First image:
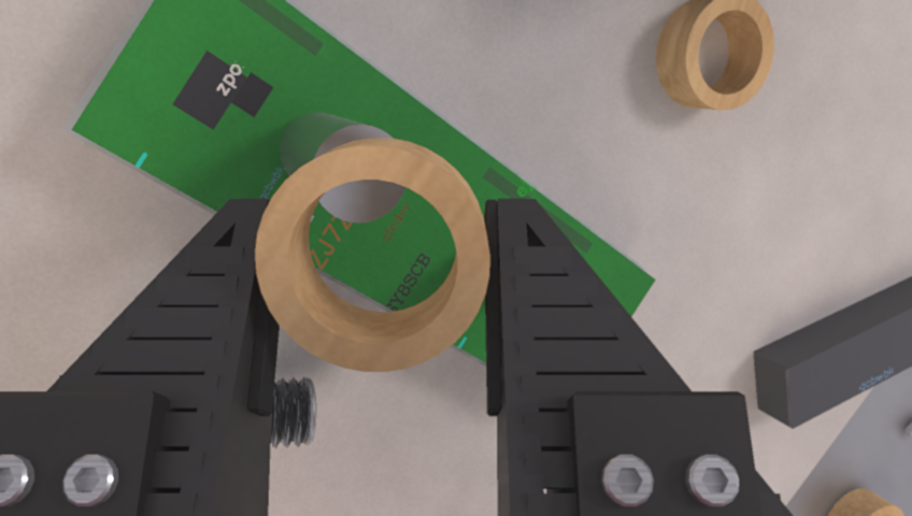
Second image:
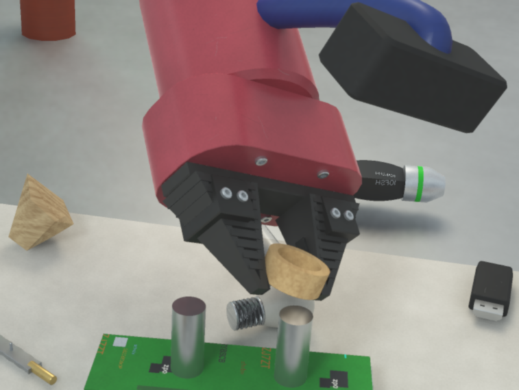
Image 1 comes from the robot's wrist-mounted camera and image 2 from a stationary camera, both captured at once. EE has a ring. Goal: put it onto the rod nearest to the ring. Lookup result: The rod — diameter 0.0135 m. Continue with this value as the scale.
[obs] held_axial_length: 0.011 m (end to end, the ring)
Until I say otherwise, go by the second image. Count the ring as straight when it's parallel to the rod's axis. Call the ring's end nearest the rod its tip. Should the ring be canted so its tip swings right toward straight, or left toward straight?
Right
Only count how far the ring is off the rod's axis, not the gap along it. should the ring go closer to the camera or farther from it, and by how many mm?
closer to the camera, 5.6 mm
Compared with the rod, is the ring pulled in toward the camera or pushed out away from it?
Pushed out
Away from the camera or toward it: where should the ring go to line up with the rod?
Toward it
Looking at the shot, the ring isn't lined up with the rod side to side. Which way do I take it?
Right
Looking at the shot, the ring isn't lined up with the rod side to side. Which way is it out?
Left
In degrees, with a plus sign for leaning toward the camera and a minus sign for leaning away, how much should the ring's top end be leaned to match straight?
+12.9°
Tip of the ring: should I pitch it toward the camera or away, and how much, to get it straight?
Away, 12.9°
